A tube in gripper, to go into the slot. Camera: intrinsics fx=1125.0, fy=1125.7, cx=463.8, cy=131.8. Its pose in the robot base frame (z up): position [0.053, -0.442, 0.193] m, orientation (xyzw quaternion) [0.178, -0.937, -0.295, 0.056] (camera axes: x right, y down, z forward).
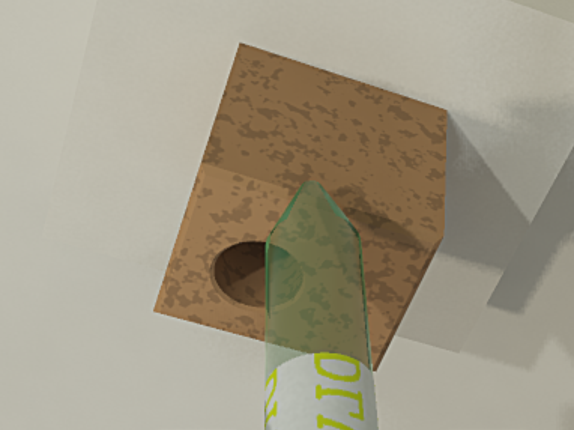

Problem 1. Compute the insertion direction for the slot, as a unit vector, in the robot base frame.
[0.00, 0.00, -1.00]
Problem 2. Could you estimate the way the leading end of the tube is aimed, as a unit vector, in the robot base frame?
[0.16, -0.03, -0.99]
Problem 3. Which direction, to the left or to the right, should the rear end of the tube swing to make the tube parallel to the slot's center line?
Left
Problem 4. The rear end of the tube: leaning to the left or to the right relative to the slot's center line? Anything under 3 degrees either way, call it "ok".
Right
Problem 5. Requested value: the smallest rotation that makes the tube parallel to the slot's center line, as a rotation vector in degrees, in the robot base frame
[2, 9, 0]
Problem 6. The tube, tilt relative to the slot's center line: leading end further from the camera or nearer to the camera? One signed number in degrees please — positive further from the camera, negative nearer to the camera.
-3
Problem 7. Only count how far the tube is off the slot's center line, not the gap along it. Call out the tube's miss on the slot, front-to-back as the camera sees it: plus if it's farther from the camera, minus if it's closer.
-21.7 mm
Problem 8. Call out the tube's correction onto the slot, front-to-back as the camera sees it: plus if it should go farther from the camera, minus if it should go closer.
+21.7 mm
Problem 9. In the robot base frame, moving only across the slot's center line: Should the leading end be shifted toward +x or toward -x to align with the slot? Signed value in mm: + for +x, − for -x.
2.5
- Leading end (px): x=311, y=188
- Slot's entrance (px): x=257, y=277
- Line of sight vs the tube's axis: 42 degrees
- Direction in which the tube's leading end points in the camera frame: [-0.13, -0.64, 0.76]
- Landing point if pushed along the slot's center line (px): x=312, y=181
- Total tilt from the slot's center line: 9 degrees
